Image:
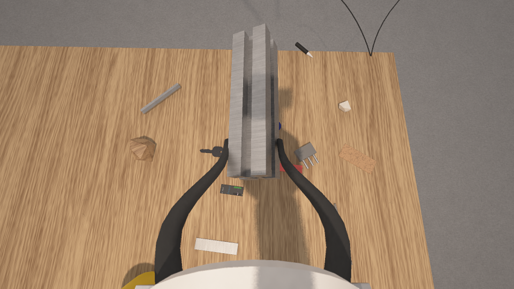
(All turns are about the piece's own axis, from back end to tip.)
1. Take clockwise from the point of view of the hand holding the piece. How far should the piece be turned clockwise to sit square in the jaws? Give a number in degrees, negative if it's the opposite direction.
25
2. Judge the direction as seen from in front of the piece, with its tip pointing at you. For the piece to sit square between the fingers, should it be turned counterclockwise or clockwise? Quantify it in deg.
counterclockwise, 25 degrees
